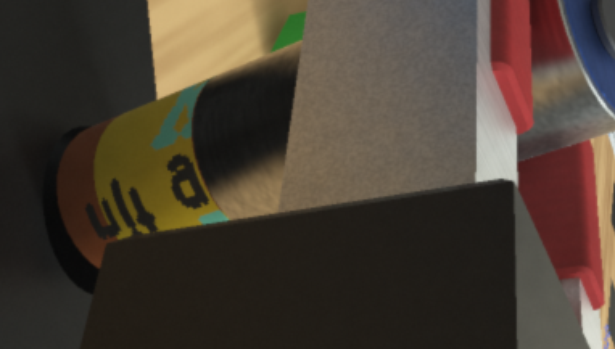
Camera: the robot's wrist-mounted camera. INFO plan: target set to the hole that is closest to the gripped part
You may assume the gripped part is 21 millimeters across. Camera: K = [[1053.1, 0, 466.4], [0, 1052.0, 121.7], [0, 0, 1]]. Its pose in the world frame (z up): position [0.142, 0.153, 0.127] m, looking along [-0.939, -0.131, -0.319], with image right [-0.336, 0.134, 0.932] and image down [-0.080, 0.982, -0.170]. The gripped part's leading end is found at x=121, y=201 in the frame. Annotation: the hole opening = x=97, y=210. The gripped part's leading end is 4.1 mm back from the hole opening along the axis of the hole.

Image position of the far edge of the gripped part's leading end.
x=175, y=190
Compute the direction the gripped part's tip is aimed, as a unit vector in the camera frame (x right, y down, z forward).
[-0.85, 0.29, 0.44]
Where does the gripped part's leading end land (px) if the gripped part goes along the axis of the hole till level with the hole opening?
x=93, y=206
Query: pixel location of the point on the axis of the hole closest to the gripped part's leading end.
x=125, y=205
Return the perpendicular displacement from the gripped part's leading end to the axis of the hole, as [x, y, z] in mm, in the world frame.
[-0.8, 0.5, -0.1]
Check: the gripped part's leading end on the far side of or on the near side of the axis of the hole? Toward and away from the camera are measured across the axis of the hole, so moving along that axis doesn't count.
Near side
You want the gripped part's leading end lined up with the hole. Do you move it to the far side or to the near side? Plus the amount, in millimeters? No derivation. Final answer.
Far side, 1 mm
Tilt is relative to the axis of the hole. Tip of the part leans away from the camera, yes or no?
Yes
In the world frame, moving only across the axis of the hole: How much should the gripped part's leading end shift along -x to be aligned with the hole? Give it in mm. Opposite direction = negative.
1
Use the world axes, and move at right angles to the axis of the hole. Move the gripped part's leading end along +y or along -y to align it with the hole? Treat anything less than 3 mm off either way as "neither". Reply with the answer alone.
neither
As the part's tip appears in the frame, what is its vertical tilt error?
Tip tilted down
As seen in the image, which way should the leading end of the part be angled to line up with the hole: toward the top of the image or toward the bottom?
top
